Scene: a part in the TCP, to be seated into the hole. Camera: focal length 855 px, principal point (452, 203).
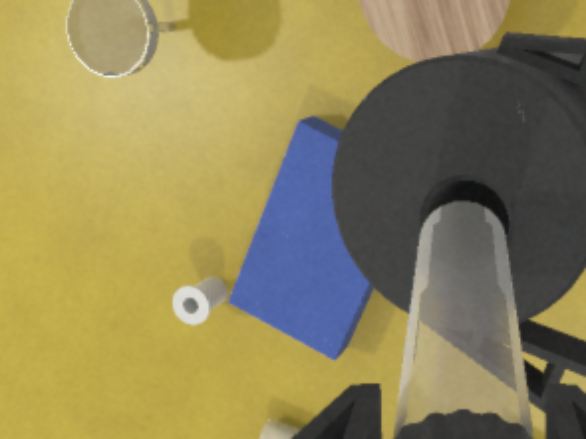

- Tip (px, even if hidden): (462, 240)
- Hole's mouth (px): (466, 223)
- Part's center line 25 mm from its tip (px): (462, 283)
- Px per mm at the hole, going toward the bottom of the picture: 4.1
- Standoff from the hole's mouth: 8 mm
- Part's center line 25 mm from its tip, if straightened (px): (429, 271)
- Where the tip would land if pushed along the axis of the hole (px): (471, 232)
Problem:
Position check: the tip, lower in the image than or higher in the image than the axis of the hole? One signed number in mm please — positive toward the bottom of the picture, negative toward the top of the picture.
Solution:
2
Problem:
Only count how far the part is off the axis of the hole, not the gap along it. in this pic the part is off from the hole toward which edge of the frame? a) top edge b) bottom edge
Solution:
b
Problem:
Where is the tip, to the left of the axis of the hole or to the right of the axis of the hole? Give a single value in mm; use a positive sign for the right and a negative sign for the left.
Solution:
1
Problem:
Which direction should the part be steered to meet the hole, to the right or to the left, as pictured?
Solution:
It should be steered to the left.
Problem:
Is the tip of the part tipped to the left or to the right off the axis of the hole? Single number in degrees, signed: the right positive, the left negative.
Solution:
-15
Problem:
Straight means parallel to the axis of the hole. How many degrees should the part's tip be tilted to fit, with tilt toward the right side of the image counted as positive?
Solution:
15°
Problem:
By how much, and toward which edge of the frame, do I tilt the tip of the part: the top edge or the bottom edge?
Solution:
5° toward the bottom edge
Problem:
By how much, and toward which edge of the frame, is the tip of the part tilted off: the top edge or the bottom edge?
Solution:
5° toward the top edge
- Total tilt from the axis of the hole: 16°
